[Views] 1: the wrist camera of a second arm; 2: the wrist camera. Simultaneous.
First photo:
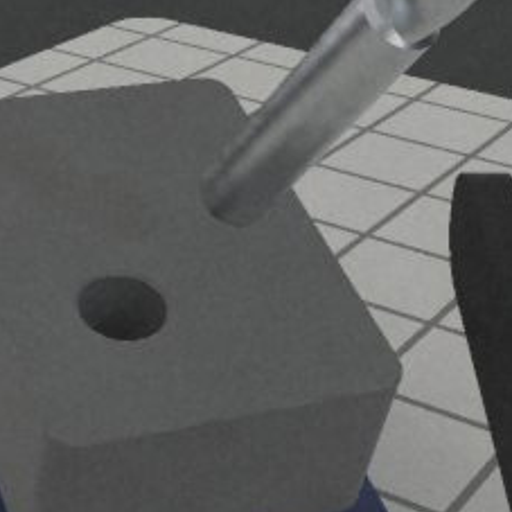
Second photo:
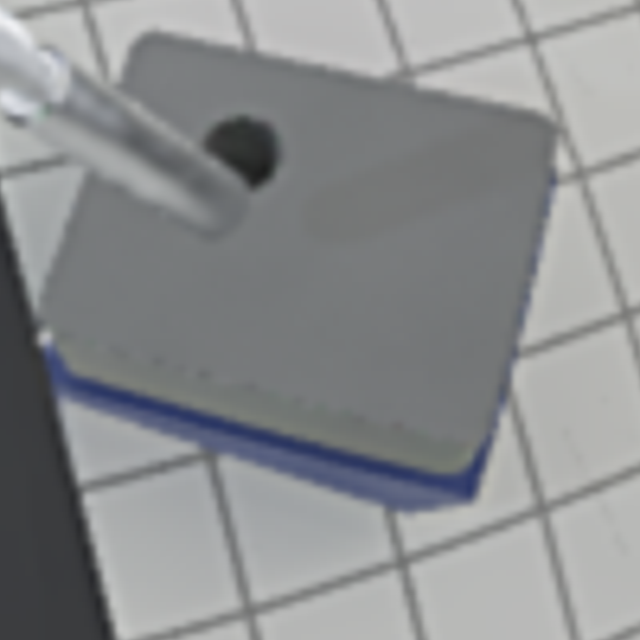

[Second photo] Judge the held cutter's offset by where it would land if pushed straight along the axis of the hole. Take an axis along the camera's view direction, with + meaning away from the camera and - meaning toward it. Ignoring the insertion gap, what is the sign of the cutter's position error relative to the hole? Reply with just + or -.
-
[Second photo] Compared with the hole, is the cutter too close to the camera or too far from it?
Too close
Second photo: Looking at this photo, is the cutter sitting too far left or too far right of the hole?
It's sitting too far left.
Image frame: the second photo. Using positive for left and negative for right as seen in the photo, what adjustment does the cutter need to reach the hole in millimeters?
-4.6 mm
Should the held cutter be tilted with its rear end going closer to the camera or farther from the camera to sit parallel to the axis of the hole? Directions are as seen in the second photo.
Closer
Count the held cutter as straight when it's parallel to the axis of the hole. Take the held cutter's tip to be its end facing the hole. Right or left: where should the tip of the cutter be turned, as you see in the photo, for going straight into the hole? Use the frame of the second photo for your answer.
left
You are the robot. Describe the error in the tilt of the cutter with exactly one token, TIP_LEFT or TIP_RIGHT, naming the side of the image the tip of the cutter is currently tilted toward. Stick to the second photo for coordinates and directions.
TIP_RIGHT
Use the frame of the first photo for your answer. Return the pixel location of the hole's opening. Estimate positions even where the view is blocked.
[123, 304]
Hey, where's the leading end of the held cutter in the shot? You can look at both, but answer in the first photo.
[230, 197]
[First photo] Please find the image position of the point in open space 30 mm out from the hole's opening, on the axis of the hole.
[151, 157]
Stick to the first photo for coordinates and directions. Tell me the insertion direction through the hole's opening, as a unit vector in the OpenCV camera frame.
[-0.15, 0.76, 0.64]
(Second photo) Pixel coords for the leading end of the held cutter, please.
[220, 207]
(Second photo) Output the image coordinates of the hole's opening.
[240, 152]
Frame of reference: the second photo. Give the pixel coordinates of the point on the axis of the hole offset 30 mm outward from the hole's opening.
[228, 79]
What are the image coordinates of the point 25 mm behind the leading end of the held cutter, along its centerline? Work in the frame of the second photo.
[140, 155]
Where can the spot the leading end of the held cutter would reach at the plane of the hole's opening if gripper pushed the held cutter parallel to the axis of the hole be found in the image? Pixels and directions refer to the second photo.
[227, 242]
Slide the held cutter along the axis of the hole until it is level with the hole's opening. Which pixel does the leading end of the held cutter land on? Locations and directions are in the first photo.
[210, 278]
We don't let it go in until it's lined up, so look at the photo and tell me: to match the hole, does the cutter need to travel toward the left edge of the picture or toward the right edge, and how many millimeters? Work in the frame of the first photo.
Toward the left edge, 12.7 mm
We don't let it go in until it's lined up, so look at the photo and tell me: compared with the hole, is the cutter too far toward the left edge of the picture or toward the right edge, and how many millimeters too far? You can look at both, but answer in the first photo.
Toward the right edge, 12.7 mm
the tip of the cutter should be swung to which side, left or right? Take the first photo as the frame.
right
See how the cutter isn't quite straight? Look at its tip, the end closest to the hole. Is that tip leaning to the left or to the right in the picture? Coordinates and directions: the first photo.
Left
